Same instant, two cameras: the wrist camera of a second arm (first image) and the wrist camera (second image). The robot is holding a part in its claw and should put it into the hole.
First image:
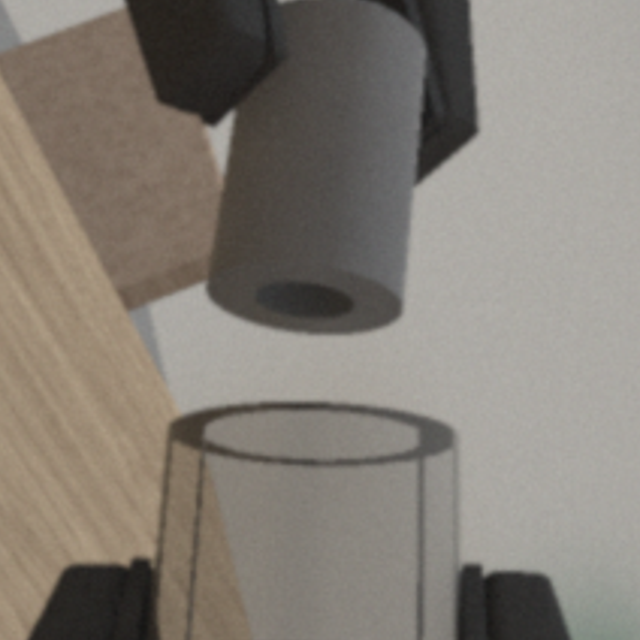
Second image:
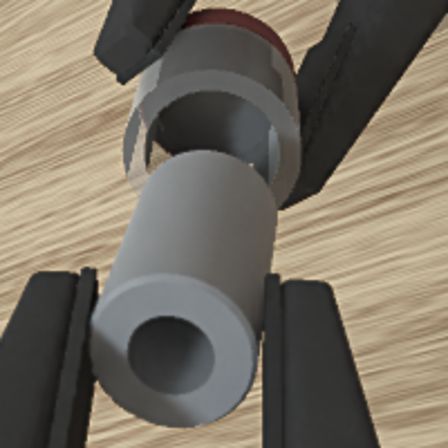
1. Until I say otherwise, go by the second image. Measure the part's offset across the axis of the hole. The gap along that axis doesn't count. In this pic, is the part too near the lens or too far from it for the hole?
Too far

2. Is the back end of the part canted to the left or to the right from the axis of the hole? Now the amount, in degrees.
left, 5°

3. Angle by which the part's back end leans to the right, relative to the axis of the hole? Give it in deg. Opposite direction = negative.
-5

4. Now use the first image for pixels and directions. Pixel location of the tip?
(304, 300)

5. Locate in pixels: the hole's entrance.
(313, 436)

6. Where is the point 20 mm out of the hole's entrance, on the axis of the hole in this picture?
(323, 201)

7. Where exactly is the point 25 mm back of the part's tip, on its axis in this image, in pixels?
(335, 47)

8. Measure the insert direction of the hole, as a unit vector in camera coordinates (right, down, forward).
[-0.02, 0.88, -0.47]

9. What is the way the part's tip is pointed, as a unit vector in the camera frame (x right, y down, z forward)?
[-0.09, 0.85, -0.52]

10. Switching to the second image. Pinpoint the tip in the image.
(207, 215)

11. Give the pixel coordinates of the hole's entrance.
(211, 153)

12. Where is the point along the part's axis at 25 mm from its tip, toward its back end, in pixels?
(172, 350)

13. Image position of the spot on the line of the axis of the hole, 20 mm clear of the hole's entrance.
(203, 238)

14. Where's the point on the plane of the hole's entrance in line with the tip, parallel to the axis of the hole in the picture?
(211, 168)

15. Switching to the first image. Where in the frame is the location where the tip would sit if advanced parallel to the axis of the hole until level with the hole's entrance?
(297, 440)
